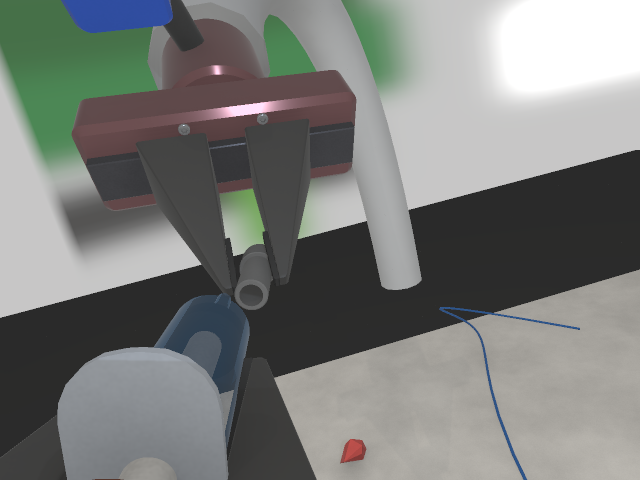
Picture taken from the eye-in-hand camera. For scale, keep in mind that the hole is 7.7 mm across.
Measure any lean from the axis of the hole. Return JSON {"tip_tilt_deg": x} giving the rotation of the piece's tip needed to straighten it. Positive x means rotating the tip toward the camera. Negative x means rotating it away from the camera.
{"tip_tilt_deg": 6.2}

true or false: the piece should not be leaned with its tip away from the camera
true

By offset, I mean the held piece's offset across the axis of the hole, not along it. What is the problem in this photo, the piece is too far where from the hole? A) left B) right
A

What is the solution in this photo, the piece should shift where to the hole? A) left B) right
B

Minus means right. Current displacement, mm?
7.8 mm

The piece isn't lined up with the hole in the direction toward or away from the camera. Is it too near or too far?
Too far

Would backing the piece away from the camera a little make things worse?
Yes

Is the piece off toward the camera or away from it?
away
